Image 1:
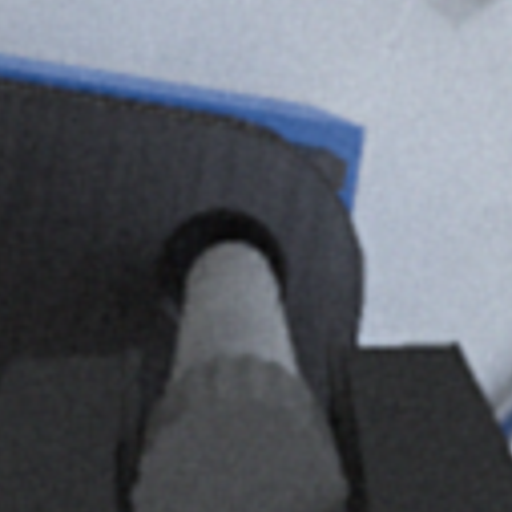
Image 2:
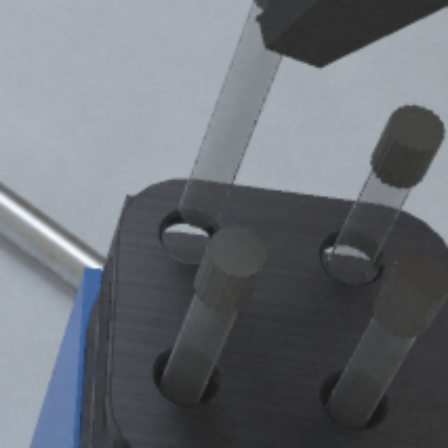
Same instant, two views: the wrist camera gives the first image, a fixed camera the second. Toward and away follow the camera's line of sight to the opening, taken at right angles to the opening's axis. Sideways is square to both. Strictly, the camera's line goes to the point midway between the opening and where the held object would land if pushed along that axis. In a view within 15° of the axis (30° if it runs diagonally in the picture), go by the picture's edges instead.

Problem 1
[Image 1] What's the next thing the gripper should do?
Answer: It's lined up and straight, so slide it straight in.
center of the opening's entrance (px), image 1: (222, 275)
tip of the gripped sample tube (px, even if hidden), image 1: (231, 287)
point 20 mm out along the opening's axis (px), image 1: (222, 301)
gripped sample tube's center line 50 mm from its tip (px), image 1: (235, 380)
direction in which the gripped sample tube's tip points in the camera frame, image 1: [0.02, 0.06, 1.00]
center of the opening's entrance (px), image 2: (190, 236)
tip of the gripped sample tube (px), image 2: (198, 212)
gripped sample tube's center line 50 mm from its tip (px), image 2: (253, 66)
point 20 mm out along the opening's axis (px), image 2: (211, 182)
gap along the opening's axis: 7.5 mm
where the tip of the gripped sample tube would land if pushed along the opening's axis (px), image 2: (191, 232)
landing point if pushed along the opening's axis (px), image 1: (230, 277)
